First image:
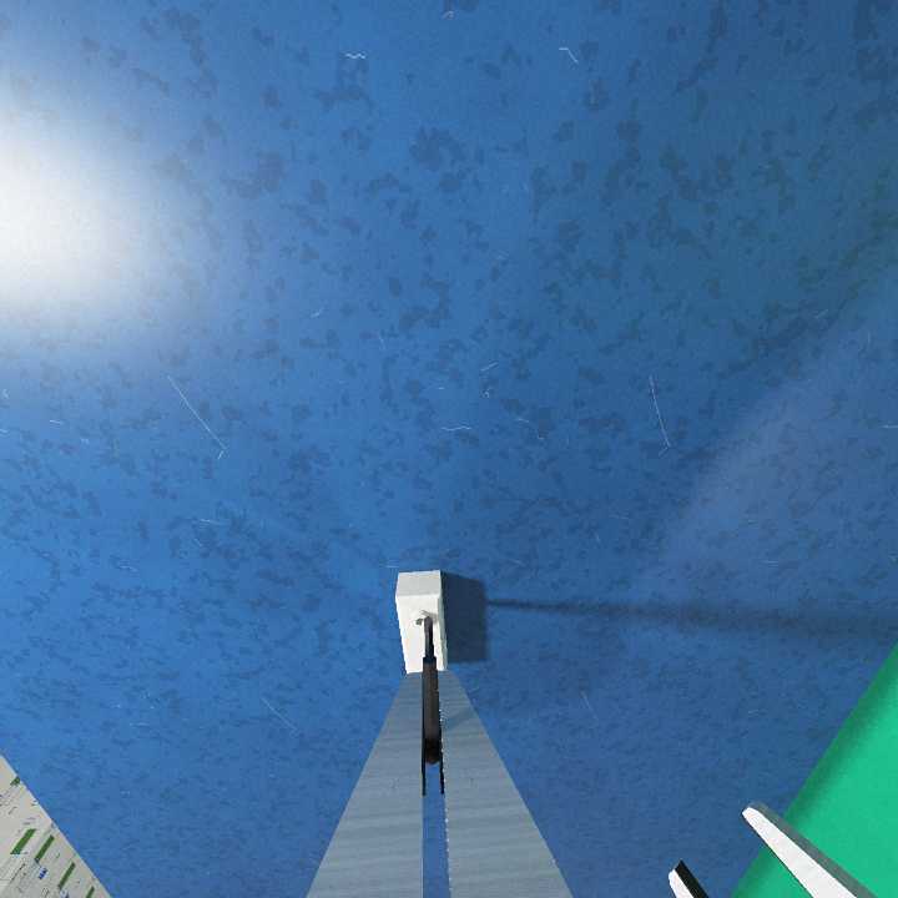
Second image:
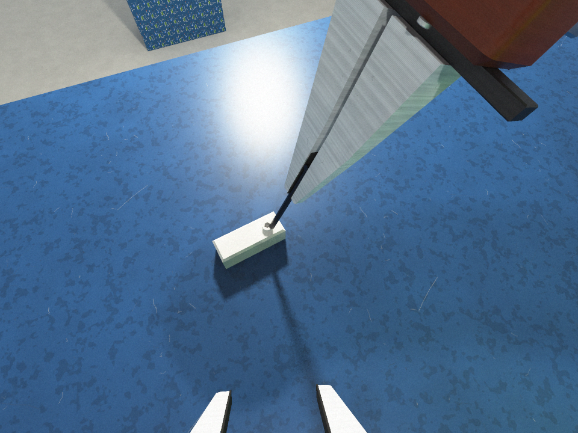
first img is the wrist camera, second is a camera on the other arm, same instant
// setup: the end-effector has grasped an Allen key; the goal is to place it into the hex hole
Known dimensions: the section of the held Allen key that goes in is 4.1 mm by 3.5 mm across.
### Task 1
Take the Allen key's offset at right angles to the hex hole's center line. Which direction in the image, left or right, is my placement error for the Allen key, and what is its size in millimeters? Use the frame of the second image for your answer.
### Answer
Right, 3.0 mm
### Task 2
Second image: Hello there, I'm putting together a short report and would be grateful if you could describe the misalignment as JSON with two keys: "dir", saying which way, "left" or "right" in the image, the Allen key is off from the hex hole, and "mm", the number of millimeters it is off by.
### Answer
{"dir": "right", "mm": 3.0}
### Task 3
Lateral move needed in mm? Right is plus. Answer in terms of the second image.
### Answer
-3.0 mm
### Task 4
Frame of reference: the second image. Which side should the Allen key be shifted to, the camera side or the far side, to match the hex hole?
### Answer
The far side, 2.6 mm.
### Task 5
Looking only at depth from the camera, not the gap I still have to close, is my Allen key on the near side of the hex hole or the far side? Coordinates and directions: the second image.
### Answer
It's on the near side.
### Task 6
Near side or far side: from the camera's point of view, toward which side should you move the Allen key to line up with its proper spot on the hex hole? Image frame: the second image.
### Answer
Far side
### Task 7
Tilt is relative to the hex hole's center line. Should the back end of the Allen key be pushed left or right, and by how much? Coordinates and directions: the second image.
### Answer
Left, 21°
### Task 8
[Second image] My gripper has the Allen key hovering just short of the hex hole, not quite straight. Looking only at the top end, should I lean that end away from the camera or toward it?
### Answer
Toward the camera.
